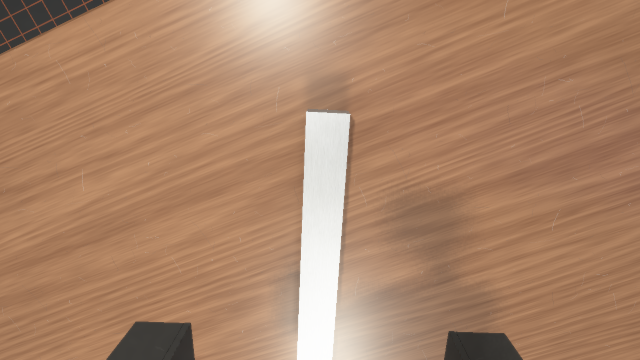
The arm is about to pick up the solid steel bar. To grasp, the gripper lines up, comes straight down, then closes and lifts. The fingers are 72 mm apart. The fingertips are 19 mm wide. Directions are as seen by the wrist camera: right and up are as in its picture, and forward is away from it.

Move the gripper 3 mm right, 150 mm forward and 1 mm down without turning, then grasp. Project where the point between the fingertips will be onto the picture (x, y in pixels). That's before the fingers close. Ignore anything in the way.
[323, 249]

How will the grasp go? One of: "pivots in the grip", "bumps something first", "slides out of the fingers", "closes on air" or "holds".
holds

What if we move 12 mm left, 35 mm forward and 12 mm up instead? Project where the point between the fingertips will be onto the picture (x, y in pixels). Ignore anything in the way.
[288, 274]
